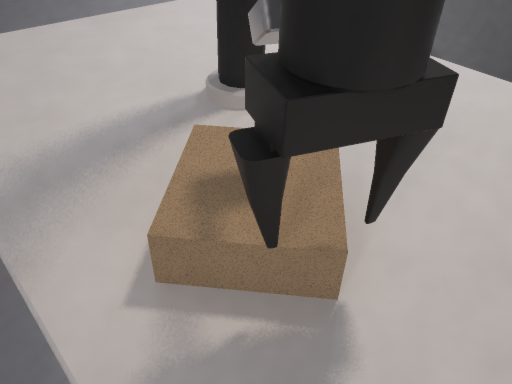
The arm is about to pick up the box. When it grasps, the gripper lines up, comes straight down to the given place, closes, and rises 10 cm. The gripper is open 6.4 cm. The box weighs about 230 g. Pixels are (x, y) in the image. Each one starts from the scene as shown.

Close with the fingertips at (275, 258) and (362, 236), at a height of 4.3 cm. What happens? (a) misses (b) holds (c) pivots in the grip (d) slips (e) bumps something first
d

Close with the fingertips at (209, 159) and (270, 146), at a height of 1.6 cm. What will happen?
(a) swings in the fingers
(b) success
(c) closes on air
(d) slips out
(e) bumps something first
e
